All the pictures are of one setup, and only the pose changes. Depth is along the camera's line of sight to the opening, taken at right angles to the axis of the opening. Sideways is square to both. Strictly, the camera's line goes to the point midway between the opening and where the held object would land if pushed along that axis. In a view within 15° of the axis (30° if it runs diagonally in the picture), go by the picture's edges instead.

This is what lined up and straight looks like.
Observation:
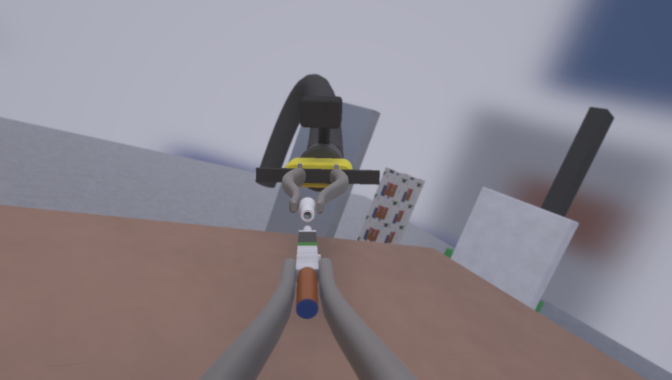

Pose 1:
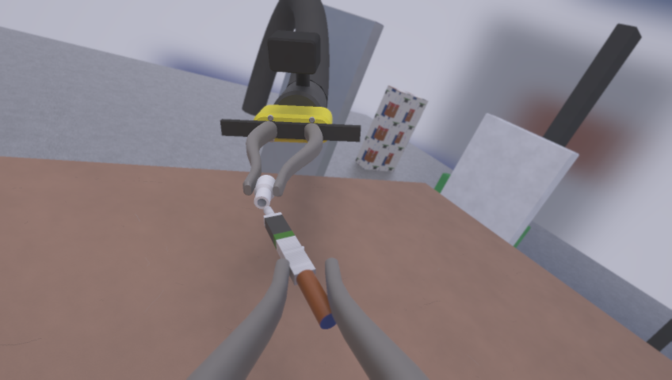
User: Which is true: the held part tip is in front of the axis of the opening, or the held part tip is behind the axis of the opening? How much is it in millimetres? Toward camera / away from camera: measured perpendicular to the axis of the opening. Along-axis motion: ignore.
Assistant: in front, 2 mm

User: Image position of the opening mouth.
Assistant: (261, 202)

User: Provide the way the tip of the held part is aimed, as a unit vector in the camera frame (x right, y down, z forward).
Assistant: [-0.43, -0.44, 0.79]

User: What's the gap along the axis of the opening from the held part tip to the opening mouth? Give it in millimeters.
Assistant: 8 mm

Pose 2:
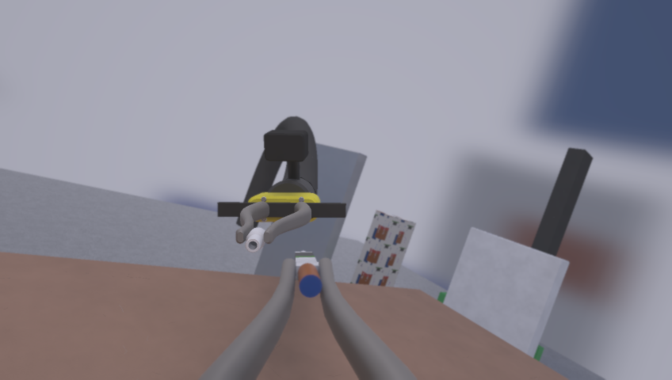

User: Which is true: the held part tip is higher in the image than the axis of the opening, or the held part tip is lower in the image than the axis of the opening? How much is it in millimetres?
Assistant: lower, 2 mm

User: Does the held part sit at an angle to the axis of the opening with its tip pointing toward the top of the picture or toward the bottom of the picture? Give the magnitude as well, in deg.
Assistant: down, 8 degrees

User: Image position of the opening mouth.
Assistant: (252, 245)

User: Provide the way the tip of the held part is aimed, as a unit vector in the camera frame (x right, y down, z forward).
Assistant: [-0.13, 0.06, 0.99]

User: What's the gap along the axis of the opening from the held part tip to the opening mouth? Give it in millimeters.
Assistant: 13 mm

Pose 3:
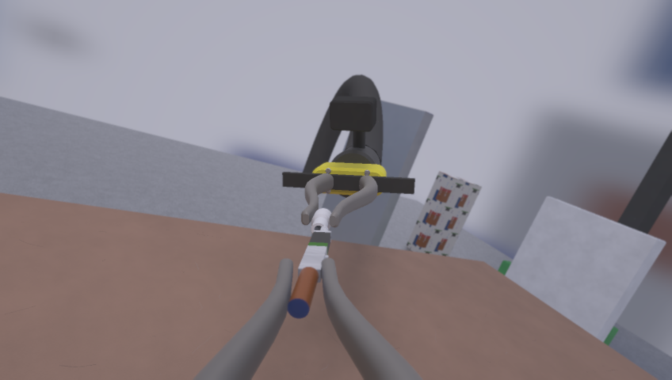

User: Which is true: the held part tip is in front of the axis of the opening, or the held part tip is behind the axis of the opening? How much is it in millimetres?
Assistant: in front, 2 mm

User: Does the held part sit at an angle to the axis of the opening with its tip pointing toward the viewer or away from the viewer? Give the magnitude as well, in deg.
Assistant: 0 degrees

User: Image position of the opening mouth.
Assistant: (318, 229)

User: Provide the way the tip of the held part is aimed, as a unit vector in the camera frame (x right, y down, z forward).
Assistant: [0.08, -0.21, 0.97]

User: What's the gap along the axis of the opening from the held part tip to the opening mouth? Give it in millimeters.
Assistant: 2 mm

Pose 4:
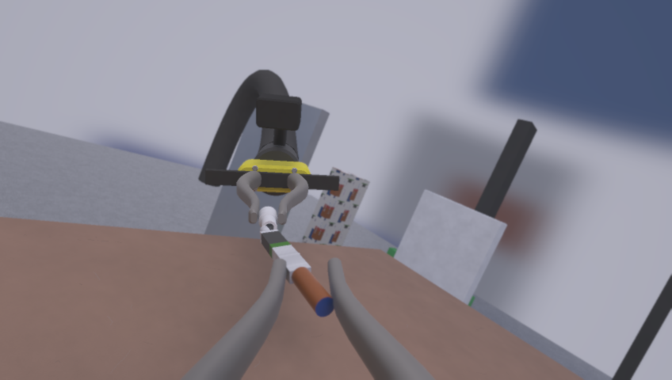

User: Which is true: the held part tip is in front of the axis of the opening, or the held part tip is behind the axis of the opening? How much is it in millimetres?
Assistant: in front, 3 mm

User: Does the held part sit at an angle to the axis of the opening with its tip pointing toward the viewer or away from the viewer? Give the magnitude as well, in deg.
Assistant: toward, 2 degrees

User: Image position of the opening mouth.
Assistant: (269, 227)

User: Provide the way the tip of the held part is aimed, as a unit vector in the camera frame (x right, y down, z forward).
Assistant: [-0.45, -0.23, 0.87]

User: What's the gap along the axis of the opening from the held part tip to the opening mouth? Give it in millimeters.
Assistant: 12 mm

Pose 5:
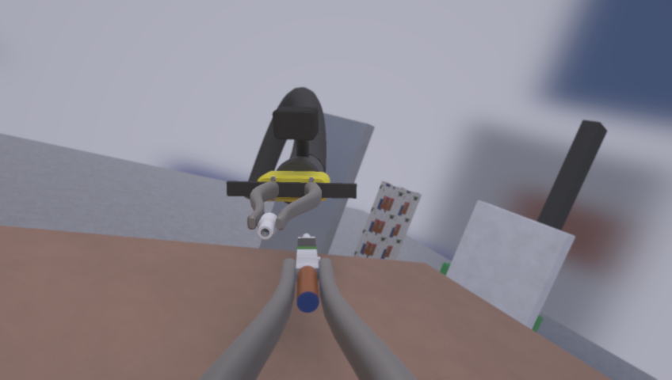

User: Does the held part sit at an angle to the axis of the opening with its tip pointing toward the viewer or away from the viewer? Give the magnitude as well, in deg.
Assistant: away, 3 degrees

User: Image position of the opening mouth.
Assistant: (264, 232)

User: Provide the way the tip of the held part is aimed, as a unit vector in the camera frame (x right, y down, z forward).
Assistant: [-0.09, -0.13, 0.99]

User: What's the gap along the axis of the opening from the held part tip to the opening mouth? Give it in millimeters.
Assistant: 10 mm

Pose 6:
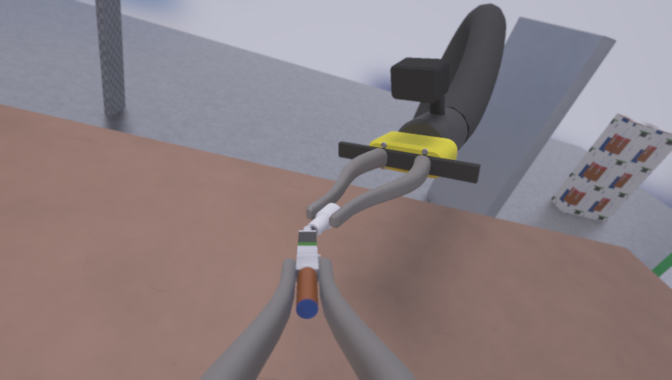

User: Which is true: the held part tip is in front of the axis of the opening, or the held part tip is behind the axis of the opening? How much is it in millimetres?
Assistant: behind, 2 mm

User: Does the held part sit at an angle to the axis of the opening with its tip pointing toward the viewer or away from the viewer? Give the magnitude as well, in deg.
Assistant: away, 31 degrees

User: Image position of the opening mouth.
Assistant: (313, 230)

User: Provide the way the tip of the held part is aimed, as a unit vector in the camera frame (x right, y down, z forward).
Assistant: [-0.08, -0.21, 0.97]

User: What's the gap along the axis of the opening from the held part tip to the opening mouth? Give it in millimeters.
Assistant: 1 mm

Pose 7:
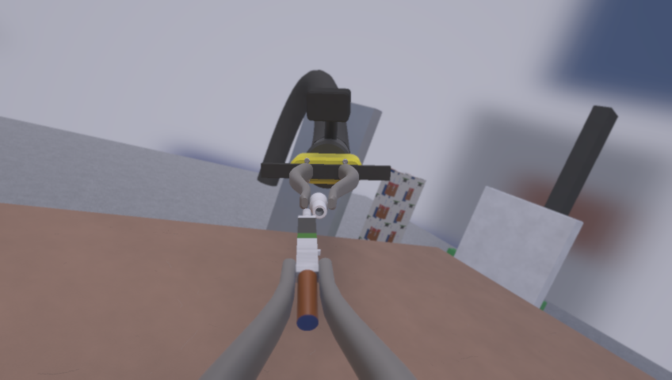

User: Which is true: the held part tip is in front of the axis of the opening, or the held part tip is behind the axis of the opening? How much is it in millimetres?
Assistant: in front, 4 mm

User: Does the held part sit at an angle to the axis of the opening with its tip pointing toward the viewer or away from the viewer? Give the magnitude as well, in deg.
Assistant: toward, 12 degrees

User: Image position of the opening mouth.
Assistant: (319, 211)

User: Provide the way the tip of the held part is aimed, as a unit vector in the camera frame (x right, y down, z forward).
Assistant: [-0.08, -0.41, 0.91]

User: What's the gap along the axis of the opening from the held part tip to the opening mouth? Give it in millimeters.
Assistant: 11 mm
